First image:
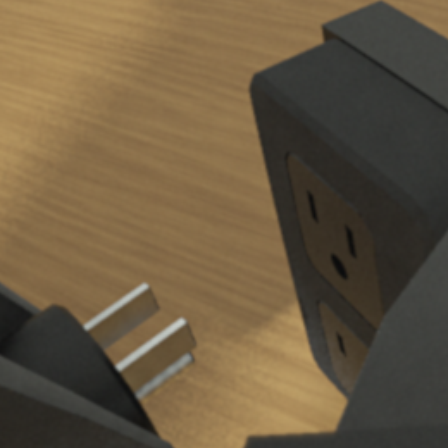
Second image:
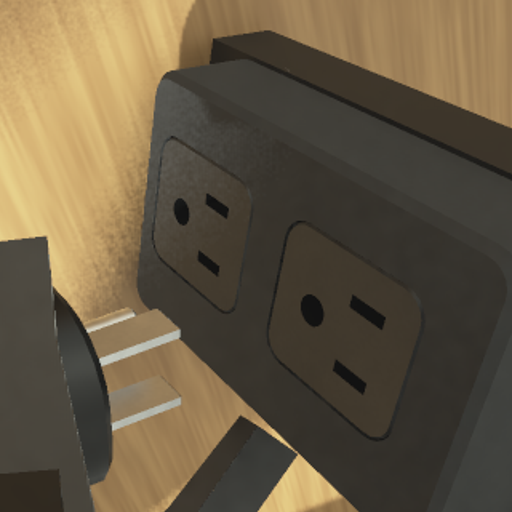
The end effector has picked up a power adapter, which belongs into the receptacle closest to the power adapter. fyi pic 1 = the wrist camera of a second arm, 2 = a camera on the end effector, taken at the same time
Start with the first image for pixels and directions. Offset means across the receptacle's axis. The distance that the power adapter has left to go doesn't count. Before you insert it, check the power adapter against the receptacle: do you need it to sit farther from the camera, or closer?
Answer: Closer
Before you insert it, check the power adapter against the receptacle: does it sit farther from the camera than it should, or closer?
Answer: Farther
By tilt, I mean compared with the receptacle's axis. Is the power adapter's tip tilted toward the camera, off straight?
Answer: No.
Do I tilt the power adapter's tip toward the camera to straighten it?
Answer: Yes.
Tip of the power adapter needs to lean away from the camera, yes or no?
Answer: No
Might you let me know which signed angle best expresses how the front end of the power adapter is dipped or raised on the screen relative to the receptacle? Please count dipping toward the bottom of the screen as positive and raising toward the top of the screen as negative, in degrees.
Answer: -5°
